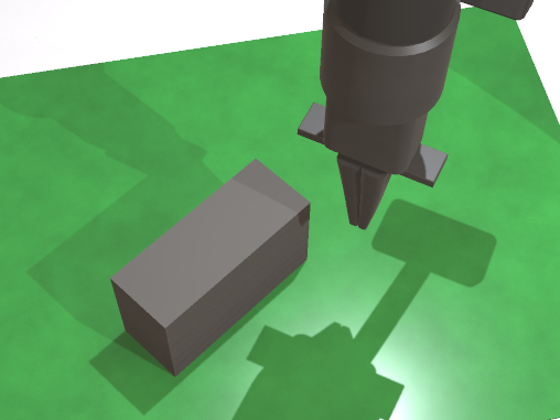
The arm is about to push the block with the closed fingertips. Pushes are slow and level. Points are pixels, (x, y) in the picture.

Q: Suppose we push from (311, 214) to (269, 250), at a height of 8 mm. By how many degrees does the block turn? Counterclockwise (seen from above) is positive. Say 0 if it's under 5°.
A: 0
